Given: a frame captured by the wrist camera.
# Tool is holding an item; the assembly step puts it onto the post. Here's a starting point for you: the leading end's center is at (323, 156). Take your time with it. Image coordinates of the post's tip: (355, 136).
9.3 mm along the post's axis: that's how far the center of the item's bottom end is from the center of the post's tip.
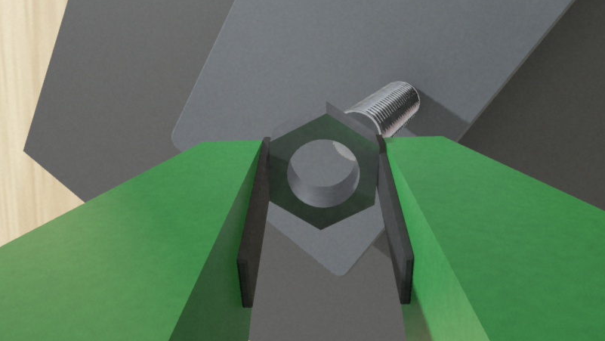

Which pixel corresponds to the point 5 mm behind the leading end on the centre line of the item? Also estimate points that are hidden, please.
(323, 169)
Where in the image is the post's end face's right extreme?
(380, 139)
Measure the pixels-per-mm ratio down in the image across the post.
6.7
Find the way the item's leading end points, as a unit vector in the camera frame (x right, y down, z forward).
[-0.01, -0.37, 0.93]
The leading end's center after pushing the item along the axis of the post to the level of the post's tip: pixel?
(346, 138)
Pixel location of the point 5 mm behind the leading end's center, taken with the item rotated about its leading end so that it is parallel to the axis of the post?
(308, 167)
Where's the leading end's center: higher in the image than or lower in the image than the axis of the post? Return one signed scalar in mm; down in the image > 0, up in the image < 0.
0
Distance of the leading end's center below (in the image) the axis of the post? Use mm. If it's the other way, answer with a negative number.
0
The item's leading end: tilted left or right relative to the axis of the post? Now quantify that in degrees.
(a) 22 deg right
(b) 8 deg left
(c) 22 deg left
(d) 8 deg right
c
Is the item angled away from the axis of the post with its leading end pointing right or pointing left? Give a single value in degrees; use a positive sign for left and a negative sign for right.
+22
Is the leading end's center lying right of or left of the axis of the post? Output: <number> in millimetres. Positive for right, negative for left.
-1
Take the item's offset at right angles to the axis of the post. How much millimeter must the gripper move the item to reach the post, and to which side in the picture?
1 mm to the right
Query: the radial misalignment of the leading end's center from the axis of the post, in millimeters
2
